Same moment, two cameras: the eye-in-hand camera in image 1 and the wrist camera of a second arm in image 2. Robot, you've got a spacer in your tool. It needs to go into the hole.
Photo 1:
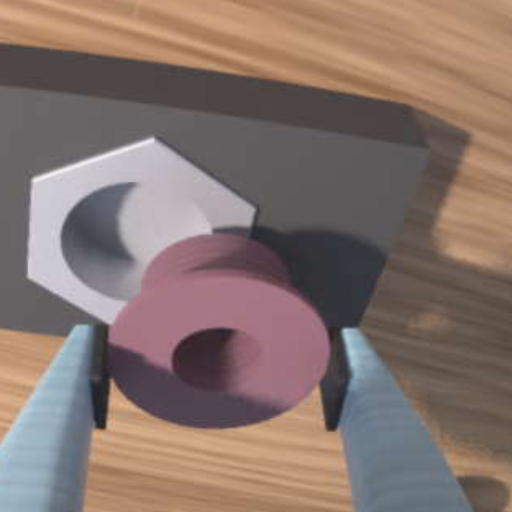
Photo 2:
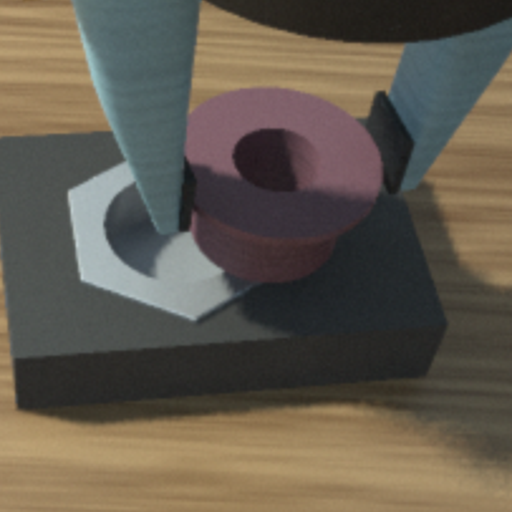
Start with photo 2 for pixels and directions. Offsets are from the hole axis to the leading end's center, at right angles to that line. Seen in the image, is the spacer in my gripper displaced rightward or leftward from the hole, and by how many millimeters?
Rightward, 18 mm
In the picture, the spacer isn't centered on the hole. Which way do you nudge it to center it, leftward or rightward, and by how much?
Leftward, 18 mm
